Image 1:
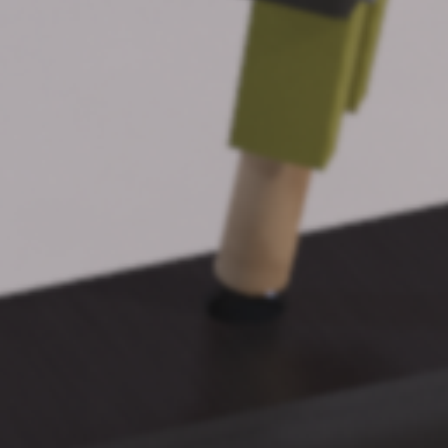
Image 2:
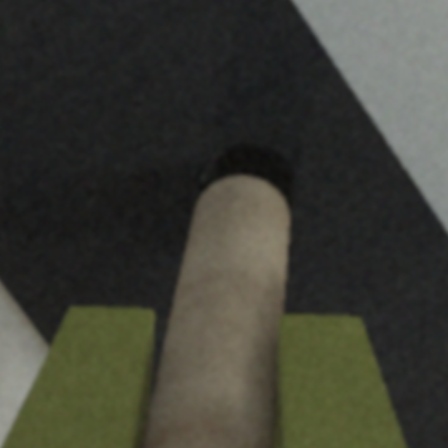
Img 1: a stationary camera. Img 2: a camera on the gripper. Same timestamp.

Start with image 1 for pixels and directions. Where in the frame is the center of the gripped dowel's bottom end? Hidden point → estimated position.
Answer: (251, 272)
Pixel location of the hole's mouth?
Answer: (244, 304)
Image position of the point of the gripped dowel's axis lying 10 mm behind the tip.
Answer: (268, 196)
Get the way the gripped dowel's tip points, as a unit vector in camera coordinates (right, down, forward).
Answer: [-0.10, 0.75, 0.65]
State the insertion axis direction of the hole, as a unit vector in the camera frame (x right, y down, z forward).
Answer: [0.07, 0.83, 0.55]
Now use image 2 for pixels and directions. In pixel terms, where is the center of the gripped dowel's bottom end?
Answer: (241, 219)
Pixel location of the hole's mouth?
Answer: (245, 196)
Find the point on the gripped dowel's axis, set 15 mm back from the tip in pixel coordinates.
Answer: (227, 318)
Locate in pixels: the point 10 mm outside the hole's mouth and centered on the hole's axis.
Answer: (246, 230)
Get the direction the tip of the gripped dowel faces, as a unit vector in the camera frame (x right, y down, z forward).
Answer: [-0.02, -0.33, 0.94]
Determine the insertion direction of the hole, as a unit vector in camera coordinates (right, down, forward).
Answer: [-0.09, -0.13, 0.99]
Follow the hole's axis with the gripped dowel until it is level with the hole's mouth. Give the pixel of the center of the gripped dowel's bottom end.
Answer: (241, 205)
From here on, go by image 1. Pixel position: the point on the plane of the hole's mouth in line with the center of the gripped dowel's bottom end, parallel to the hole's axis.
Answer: (251, 306)
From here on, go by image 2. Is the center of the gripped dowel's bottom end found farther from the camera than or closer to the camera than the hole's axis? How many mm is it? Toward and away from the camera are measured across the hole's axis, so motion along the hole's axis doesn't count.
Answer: 0.8 mm farther
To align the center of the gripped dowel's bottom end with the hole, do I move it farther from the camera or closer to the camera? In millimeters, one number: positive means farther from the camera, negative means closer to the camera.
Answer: -0.8
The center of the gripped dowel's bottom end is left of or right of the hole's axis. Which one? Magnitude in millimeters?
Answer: 0.3 mm left
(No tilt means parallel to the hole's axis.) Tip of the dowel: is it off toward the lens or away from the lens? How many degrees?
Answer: Toward the lens, 12°
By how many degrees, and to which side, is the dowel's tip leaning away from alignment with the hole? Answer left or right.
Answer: 4 degrees, right
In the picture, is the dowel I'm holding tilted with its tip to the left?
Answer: No
